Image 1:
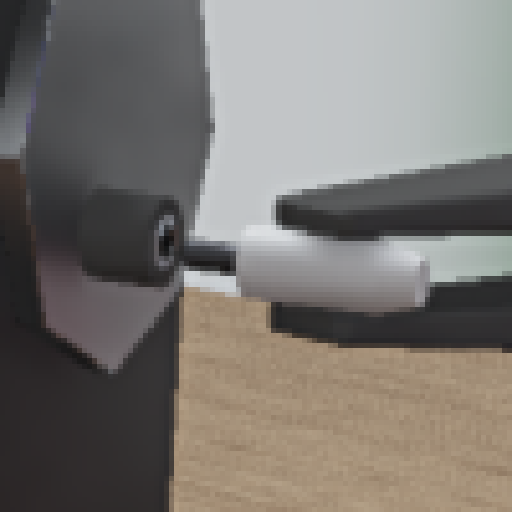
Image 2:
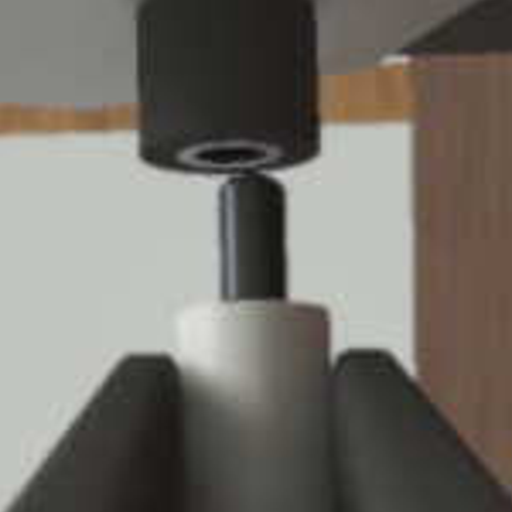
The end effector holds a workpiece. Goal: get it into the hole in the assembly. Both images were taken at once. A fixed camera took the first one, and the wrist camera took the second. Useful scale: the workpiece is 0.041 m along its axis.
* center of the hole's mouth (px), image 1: (165, 242)
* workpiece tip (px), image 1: (185, 253)
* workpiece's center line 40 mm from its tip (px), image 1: (419, 282)
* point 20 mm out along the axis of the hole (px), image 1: (281, 257)
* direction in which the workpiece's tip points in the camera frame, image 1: [-0.97, -0.14, 0.20]
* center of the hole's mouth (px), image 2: (230, 154)
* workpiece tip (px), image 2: (251, 179)
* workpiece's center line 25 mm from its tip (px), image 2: (258, 487)
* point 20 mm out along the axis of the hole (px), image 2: (237, 395)
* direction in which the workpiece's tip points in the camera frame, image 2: [-0.02, -0.99, 0.13]
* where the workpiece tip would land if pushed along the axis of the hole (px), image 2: (250, 147)
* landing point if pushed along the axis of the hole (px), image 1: (170, 251)

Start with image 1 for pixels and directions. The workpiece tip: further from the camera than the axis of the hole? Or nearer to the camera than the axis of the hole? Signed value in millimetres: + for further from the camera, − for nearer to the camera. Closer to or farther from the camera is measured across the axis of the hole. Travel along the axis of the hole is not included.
+2.3

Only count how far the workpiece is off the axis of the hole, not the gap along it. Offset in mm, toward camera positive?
-2.3 mm

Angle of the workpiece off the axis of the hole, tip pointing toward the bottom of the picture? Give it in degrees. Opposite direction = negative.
+1

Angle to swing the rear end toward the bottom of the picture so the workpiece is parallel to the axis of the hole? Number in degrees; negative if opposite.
+1

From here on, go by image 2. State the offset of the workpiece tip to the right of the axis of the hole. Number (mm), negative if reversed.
+1.7

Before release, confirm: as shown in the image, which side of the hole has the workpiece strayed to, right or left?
Right
